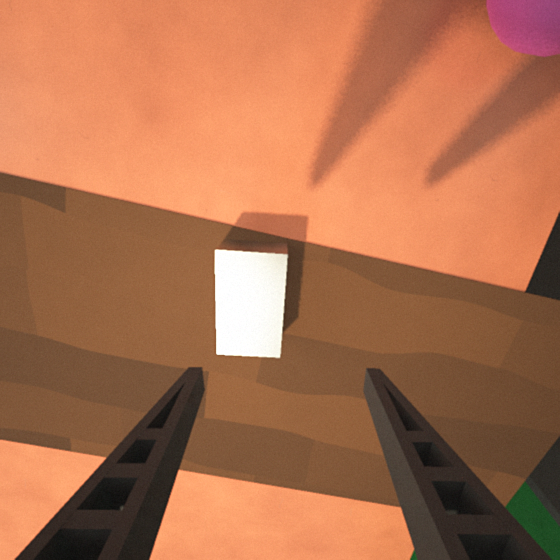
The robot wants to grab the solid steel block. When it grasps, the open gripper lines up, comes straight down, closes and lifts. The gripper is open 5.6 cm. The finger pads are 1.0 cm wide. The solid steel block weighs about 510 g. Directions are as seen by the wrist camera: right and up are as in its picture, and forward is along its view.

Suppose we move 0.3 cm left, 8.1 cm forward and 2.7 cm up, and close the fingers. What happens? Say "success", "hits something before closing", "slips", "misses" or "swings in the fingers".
hits something before closing

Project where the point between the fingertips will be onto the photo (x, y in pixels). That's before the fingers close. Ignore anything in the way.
(277, 292)

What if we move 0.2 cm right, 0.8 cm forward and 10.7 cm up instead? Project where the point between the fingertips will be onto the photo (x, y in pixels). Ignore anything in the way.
(288, 87)

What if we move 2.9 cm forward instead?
(282, 357)

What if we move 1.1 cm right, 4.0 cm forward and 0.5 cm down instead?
(305, 362)

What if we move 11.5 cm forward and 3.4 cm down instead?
(281, 373)
